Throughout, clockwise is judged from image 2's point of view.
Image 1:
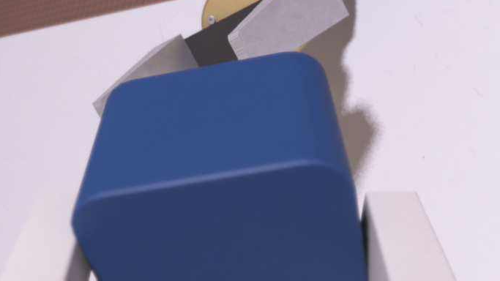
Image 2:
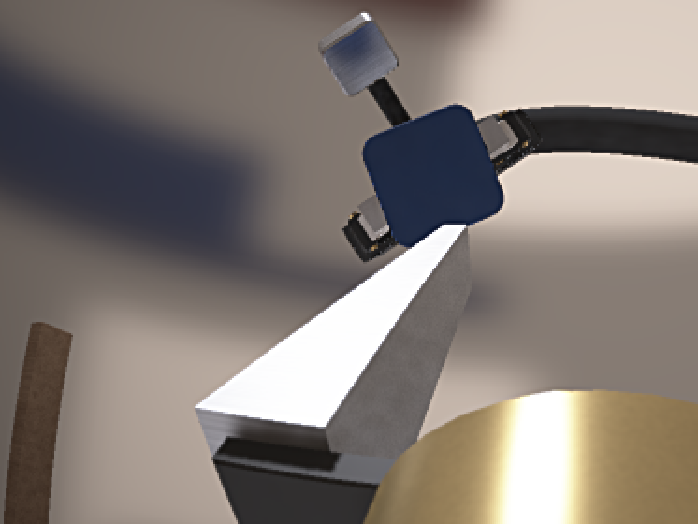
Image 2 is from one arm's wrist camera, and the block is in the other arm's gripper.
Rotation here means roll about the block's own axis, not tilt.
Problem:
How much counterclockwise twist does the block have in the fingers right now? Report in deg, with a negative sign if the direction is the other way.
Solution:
-12

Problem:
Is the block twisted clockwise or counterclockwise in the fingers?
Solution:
Clockwise
